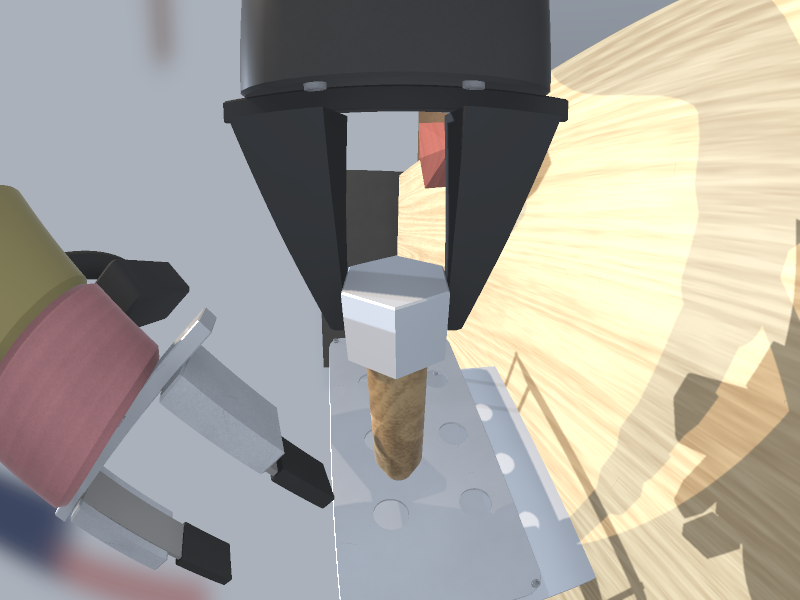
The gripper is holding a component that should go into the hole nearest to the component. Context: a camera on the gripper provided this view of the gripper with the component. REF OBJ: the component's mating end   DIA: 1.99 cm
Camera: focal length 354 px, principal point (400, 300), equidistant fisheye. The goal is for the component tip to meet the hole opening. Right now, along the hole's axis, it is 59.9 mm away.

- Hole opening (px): (391, 514)
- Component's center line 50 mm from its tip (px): (397, 392)
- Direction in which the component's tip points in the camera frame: [0.01, 0.86, 0.50]
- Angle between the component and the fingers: 4°
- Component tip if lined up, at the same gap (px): (399, 462)
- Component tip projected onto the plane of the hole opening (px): (390, 519)
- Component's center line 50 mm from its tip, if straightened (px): (409, 394)
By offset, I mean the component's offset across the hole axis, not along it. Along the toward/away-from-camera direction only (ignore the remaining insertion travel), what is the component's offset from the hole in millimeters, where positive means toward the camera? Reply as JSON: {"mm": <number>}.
{"mm": 4.0}
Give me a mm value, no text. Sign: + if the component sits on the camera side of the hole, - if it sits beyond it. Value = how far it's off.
4.0
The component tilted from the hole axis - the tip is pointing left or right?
Right
